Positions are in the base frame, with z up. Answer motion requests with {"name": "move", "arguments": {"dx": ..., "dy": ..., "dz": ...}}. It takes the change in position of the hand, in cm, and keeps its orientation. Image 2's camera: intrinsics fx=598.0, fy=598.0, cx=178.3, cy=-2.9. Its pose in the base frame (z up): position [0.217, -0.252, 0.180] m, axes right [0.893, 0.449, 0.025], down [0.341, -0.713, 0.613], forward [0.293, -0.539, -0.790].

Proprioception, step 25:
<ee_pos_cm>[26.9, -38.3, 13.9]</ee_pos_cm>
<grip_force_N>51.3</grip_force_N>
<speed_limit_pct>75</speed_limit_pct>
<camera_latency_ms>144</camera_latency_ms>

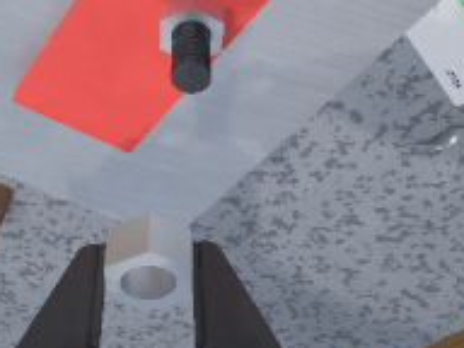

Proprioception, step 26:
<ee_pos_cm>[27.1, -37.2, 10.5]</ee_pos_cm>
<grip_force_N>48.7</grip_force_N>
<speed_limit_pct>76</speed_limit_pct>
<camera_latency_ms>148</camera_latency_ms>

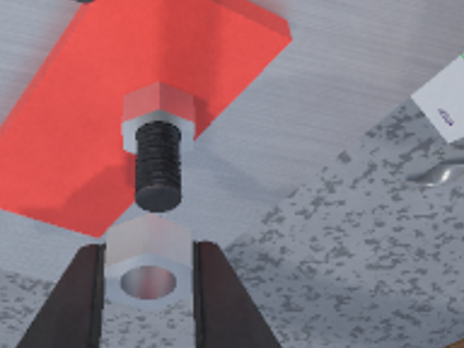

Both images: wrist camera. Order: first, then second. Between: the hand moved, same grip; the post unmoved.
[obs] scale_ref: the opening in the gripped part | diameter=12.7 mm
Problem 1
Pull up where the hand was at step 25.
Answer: [26.9, -38.3, 13.9]
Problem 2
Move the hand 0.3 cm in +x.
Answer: {"name": "move", "arguments": {"dx": 0.3, "dy": 0.0, "dz": 0.0}}
